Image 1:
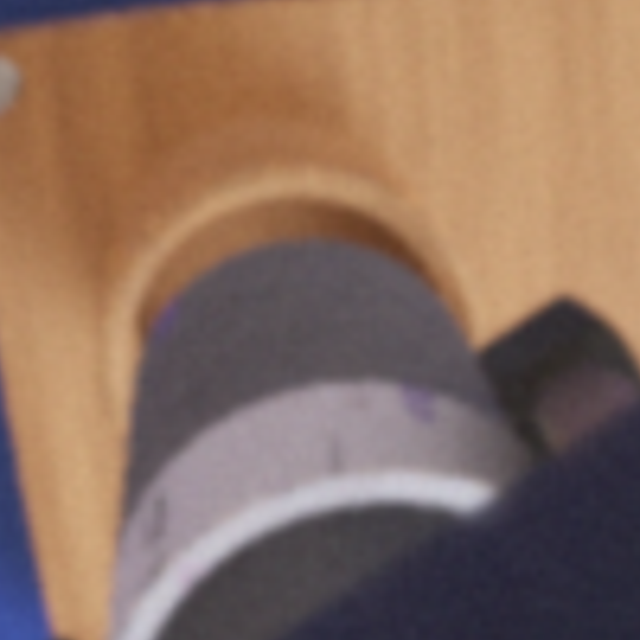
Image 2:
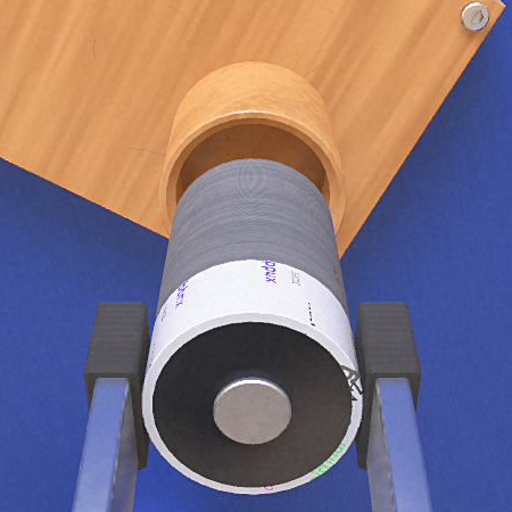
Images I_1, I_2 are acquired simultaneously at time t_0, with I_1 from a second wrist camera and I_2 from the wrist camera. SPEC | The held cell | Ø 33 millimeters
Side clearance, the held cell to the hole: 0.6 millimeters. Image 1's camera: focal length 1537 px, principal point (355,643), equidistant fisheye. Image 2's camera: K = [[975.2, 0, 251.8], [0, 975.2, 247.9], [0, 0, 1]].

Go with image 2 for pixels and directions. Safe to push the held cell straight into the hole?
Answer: Yes. It's lined up and straight, so guide it straight in.
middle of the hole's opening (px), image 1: (293,359)
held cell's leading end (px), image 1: (304,407)
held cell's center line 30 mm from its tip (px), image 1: (333,530)
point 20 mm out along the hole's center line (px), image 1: (307,420)
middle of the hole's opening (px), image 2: (252,200)
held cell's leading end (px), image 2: (252,233)
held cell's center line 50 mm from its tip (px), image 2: (252,367)
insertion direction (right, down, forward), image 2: [0.00, -0.44, 0.90]
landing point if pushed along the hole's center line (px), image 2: (252,201)
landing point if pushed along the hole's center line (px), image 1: (293,358)
